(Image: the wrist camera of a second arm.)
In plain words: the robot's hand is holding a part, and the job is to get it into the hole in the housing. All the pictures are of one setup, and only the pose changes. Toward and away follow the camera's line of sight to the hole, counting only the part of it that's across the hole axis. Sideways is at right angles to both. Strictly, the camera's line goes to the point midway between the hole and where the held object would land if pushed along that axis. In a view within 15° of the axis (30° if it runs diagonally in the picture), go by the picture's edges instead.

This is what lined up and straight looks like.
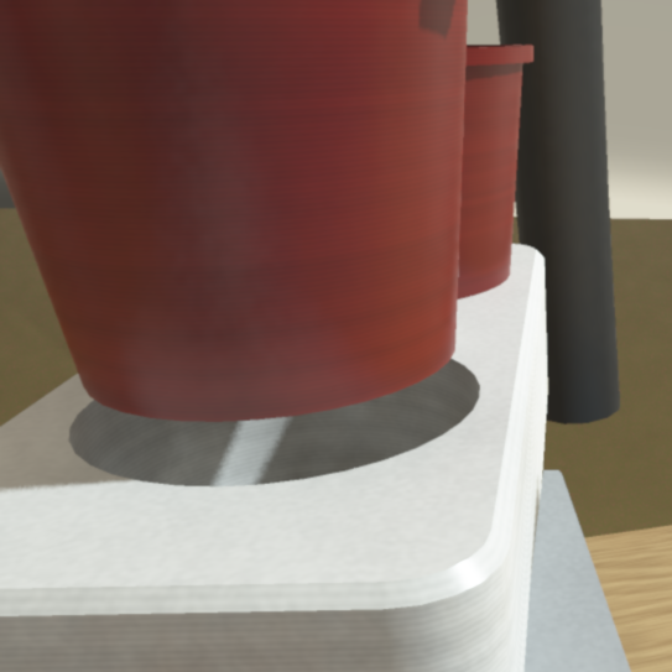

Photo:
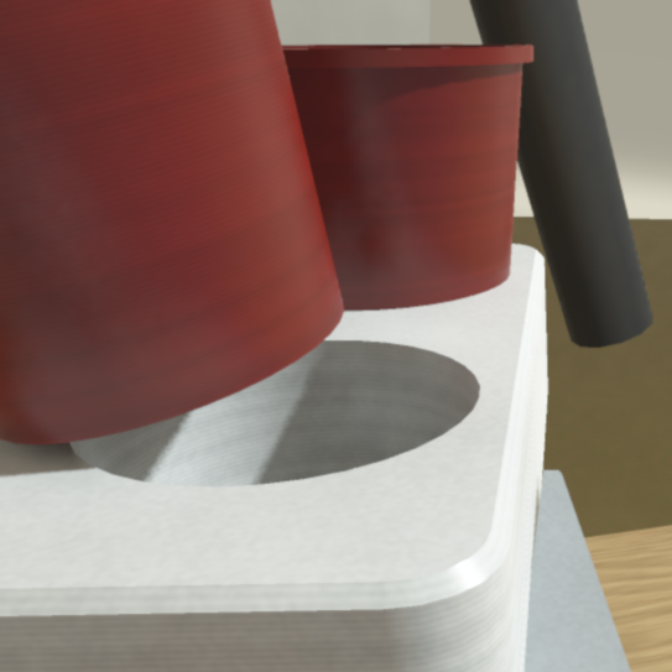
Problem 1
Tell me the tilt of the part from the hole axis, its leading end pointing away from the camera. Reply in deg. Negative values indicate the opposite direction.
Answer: 0
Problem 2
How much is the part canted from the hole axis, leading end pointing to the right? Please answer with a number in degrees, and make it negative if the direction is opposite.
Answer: +12
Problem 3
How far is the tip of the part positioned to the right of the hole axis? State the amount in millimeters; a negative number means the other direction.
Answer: -9.6
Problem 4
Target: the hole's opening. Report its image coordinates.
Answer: (286, 399)
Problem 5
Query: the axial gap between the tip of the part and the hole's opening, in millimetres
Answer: 4.3 mm

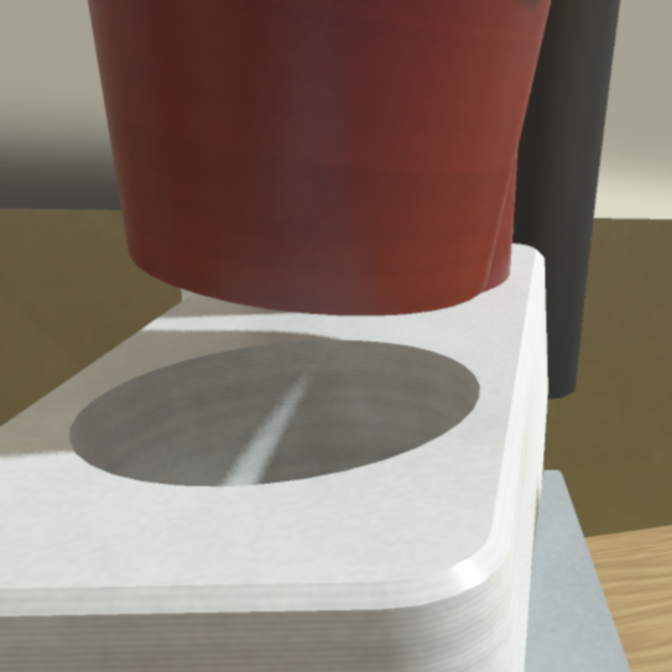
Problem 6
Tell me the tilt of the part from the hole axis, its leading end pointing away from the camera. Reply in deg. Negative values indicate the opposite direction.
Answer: +4
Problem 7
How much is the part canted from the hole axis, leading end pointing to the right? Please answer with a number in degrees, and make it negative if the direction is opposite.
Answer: -9
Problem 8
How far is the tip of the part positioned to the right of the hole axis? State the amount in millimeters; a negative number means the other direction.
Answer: +4.9
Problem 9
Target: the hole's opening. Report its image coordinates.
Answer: (286, 399)
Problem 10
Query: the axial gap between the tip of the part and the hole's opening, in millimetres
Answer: 12.6 mm

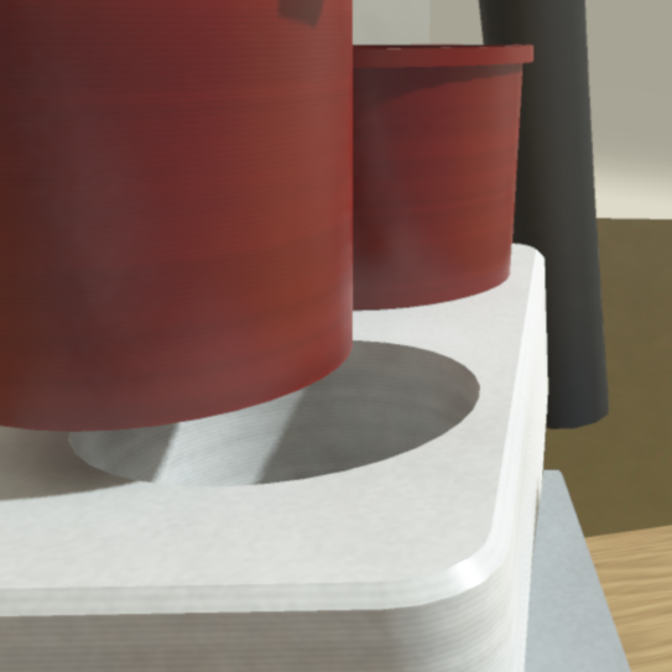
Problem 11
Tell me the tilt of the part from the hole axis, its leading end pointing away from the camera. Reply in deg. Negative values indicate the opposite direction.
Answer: +1
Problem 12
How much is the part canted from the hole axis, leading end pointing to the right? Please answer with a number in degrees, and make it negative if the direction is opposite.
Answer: 0
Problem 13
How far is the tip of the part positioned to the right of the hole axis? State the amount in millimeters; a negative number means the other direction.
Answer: -10.2
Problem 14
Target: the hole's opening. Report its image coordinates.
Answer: (286, 399)
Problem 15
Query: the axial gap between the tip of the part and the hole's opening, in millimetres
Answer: 5.8 mm

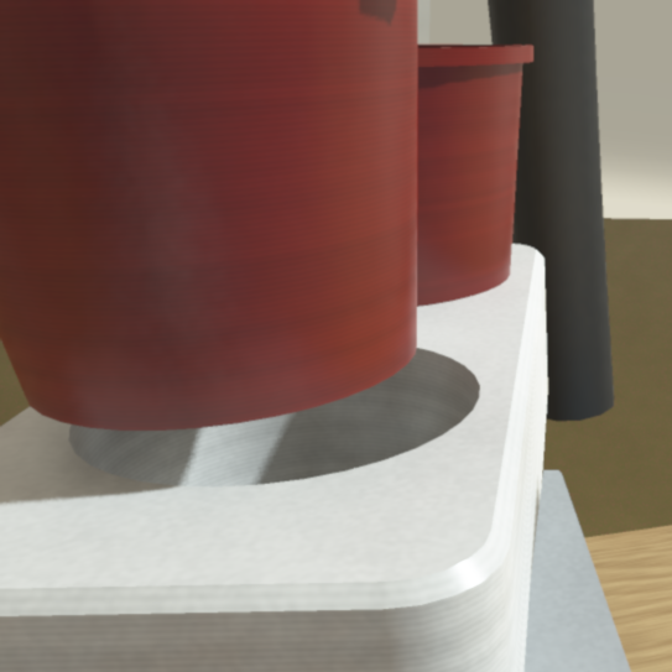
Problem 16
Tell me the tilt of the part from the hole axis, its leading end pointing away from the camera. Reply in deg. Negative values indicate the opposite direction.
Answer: 0
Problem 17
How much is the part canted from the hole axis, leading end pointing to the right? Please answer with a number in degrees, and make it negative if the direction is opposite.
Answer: +1
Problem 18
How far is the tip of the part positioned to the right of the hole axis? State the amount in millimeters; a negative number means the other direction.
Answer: -4.2
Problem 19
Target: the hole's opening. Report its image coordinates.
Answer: (286, 399)
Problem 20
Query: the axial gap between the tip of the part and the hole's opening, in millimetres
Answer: 5.4 mm

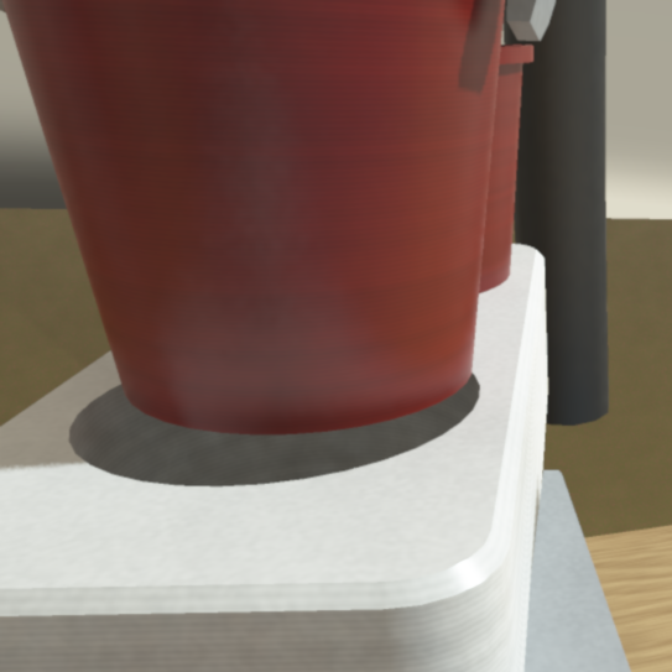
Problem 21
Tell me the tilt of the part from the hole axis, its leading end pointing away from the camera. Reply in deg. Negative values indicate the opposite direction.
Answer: +1
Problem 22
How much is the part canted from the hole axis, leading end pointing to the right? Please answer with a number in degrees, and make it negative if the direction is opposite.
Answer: -2
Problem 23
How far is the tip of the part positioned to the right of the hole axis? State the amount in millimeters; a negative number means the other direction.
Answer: +2.4
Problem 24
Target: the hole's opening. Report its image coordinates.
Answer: (286, 399)
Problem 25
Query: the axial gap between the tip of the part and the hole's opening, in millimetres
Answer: 1.6 mm

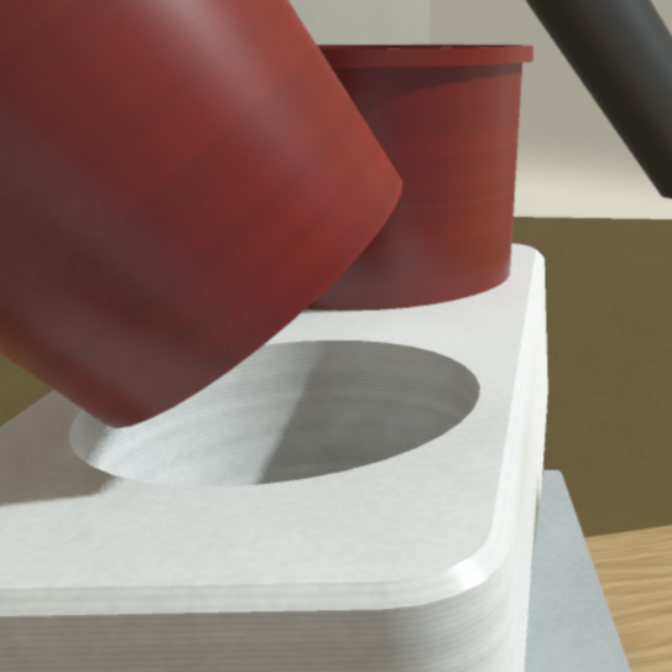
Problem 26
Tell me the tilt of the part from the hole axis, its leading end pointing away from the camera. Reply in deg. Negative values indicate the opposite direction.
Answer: +1
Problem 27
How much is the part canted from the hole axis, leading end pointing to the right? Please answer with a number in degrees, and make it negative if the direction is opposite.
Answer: +34
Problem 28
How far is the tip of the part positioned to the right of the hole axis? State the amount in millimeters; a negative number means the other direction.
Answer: -1.5
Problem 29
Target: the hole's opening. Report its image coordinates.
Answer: (286, 399)
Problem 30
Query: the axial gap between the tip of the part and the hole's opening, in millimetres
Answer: 11.9 mm

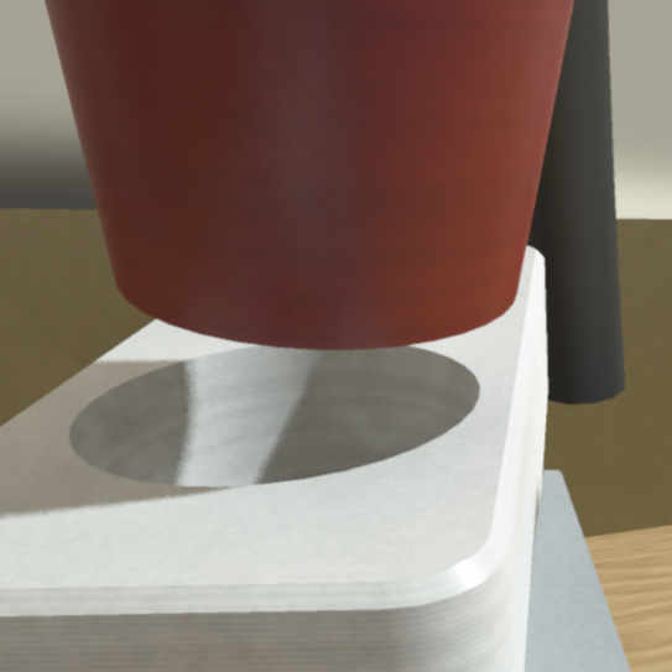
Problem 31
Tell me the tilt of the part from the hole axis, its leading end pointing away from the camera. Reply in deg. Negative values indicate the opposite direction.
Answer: +6
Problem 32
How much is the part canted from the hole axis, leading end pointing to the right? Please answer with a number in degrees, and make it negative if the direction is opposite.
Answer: -6
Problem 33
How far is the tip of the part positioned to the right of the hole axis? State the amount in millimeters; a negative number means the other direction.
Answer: +5.3
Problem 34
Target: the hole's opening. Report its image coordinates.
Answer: (286, 399)
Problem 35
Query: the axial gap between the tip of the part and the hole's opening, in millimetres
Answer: 13.6 mm
